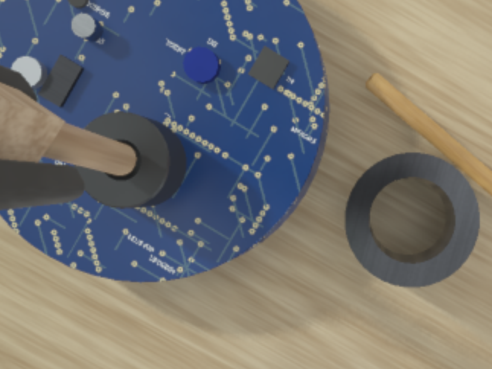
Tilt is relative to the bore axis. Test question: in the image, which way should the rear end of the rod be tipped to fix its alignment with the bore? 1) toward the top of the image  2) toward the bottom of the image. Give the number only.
2
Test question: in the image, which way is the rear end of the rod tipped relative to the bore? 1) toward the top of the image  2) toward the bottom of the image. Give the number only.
1
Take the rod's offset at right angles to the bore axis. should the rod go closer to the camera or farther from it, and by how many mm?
farther from the camera, 1 mm
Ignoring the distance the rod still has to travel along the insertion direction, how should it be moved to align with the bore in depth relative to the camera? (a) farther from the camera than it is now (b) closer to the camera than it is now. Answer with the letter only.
a
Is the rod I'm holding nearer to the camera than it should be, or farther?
It's nearer than it should be.
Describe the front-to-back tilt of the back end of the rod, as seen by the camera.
Leaning away from the camera
